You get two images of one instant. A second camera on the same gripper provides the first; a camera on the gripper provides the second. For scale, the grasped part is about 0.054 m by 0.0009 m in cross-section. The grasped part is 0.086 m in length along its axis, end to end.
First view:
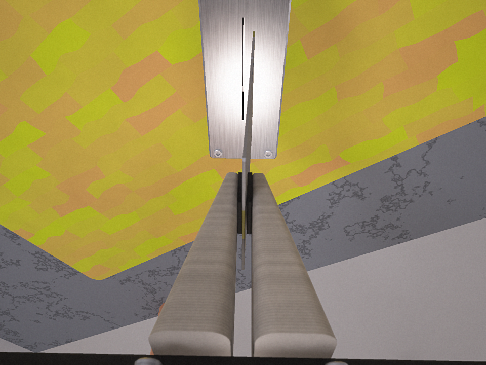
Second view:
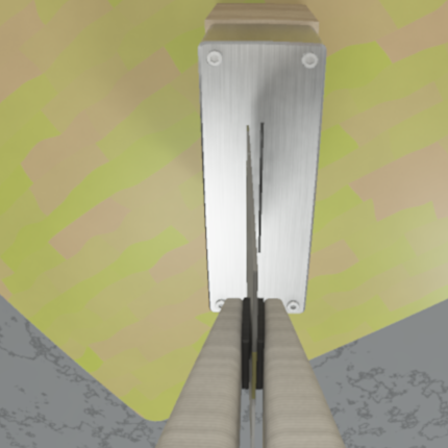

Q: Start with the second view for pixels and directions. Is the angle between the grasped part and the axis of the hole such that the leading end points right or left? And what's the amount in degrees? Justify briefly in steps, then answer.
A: Leading end at (247, 199)
50 mm back along its center line: (250, 281)
If it were straight, that would be at (243, 287)
The difference has a component of 6.8 px right
At about 3.76 px/mm, that's 6.8 / 3.76 = 1.8 mm
Its tail end leans asin(1.8 / 50) = 2° that way, so its leading end points left
Answer: Left, 2°
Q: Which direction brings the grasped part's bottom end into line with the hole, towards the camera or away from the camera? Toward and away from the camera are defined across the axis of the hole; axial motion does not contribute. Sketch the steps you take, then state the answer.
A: The second view: leading end at (247, 199), hole at (260, 191)
The first view: leading end at (252, 87), hole at (243, 74)
Let g be the gap along the axis, d the offset away from the second view's camera, and s the offset to the right in the second view
s ≈ -4.7 mm
In the second view it looks 2.5 mm out along the axis: 0.46 g + 0.89 d + 0.02 s = 2.5
In the first view it looks 6.1 mm out along the axis: 0.41 g - 0.91 d + 0.02 s = 6.1
Solving: g = 10.0 mm, d = -2.3 mm
Answer: Away
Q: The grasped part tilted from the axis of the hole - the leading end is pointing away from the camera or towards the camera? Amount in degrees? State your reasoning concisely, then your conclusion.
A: If it were straight, the grasped part would be seen about 28° from end-on
It's seen about 26° from end-on
Its tail end leans 28 - 26 = 2° towards the camera, so its leading end points away from the camera
Answer: Away, 2°
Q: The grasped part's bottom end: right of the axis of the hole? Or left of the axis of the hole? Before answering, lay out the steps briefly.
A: Leading end at (247, 199), hole at (260, 191)
Gap along the axis ≈ 10.0 mm
Pushed straight in, it lands at (247, 186)
Its miss has a component of 13.0 px left
Scale that way ≈ 2.75 px/mm
Offset = 13.0 / 2.75 = 4.7 mm
Answer: Left
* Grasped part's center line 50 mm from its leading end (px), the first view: (248, 151)
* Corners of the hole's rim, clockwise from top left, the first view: (242, 19), (245, 20), (243, 118), (241, 118)
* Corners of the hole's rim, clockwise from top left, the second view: (260, 125), (263, 125), (260, 250), (257, 250)
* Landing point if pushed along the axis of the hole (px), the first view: (252, 78)
